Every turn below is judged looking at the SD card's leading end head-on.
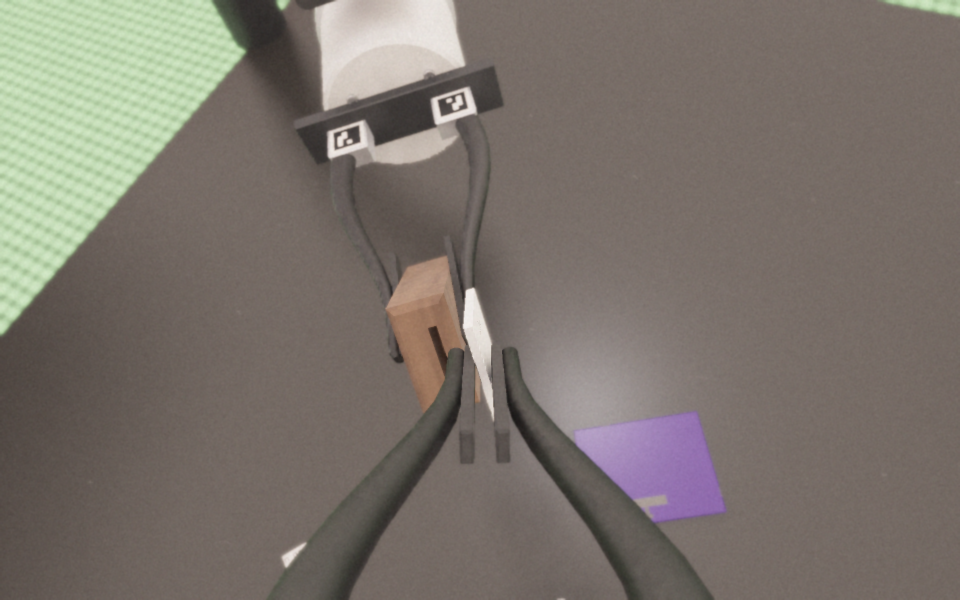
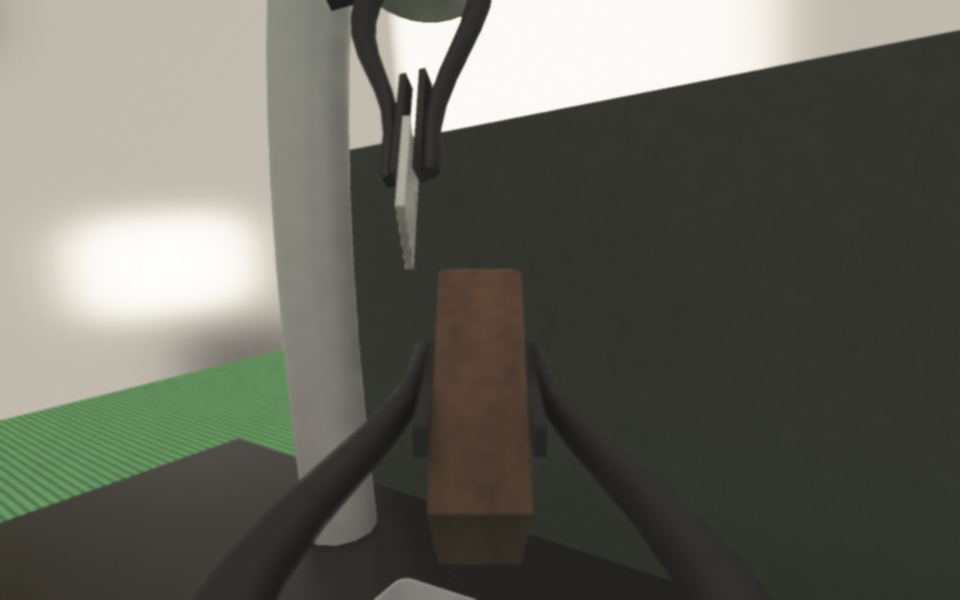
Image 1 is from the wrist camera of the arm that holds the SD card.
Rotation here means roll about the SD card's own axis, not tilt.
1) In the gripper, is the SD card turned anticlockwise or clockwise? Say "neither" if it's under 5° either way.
clockwise
